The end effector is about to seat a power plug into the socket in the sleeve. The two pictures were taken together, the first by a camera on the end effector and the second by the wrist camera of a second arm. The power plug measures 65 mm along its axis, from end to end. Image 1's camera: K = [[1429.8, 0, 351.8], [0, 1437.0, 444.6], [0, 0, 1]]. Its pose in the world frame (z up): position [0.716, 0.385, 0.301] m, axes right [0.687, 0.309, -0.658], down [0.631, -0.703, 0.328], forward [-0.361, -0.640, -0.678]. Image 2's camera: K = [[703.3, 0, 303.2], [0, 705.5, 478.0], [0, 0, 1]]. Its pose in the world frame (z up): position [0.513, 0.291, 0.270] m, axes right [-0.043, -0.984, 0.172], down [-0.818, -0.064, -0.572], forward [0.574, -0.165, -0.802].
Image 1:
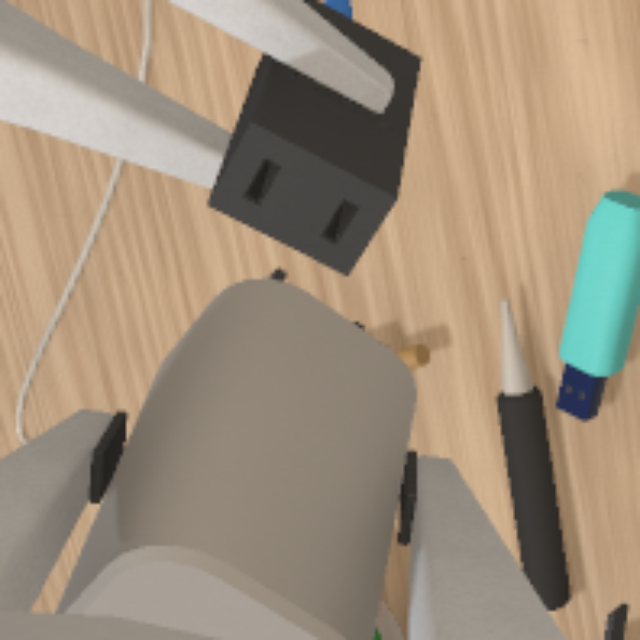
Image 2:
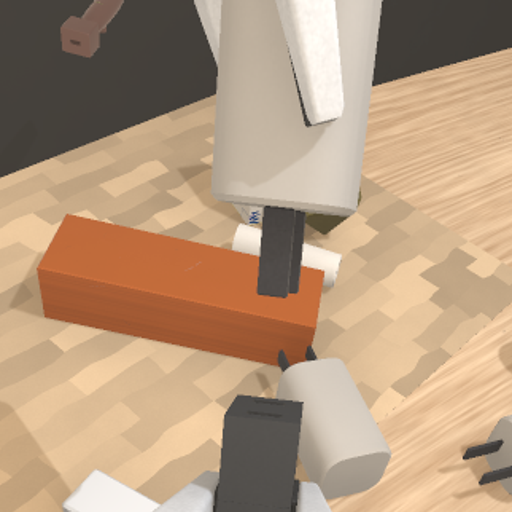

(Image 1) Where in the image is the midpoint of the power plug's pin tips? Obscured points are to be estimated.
(308, 310)

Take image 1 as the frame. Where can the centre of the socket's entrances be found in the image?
(301, 202)

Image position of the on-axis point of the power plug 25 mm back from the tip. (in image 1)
(274, 426)

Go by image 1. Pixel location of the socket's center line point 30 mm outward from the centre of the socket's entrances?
(269, 322)

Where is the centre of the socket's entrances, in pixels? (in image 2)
(266, 408)

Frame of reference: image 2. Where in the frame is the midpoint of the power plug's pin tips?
(278, 294)

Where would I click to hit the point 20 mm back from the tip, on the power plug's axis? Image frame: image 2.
(287, 194)

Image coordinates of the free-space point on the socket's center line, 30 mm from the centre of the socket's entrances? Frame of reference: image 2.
(280, 265)

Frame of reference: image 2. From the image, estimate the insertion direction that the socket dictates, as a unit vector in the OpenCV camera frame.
[-0.11, 0.95, 0.29]

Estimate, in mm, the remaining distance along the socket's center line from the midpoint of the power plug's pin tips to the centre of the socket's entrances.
24 mm

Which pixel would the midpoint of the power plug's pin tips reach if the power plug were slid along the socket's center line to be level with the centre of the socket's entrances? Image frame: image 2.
(267, 403)

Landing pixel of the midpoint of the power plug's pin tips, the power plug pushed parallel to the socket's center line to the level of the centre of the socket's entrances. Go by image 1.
(330, 216)

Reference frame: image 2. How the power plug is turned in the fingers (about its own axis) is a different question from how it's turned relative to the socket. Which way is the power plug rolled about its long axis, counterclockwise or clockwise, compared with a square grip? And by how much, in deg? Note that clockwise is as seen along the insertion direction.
29° clockwise

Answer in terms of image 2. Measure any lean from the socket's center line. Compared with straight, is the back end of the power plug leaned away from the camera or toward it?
Toward the camera

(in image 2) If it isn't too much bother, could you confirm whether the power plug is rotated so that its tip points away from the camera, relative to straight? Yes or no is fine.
Yes

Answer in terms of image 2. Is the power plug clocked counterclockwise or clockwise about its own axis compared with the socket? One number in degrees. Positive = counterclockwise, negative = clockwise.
-8

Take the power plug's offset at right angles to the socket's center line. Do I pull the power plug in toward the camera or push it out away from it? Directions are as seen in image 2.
Pull it in toward the camera, 5 mm.

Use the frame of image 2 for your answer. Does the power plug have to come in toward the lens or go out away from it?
in
